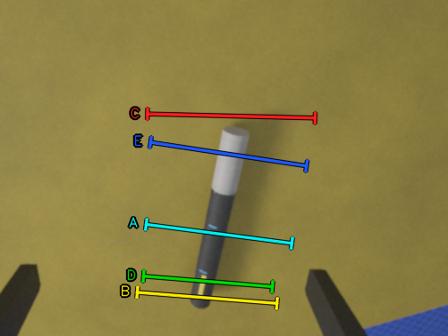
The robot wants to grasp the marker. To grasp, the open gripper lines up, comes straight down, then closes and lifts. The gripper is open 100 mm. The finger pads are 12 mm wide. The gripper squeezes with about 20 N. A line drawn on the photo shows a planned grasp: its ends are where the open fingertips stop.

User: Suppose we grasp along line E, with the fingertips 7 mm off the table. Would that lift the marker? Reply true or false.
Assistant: true
